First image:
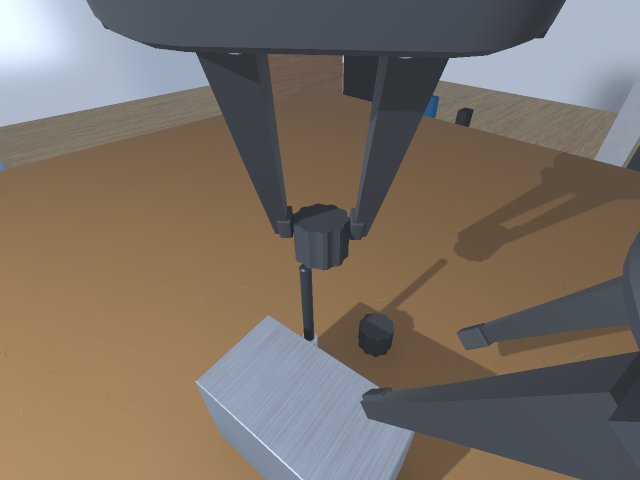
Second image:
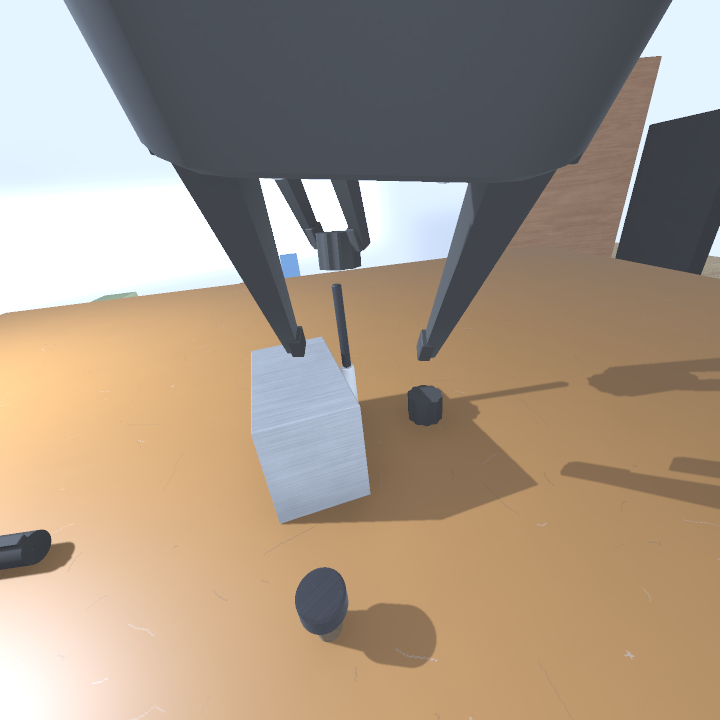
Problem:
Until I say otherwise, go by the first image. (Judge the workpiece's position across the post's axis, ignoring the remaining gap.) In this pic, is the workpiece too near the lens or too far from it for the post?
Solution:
Too near
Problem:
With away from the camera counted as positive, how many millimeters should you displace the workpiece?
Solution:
4.5 mm
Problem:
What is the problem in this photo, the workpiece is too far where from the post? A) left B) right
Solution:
B
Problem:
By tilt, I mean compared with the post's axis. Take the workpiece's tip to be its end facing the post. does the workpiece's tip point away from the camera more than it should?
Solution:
no
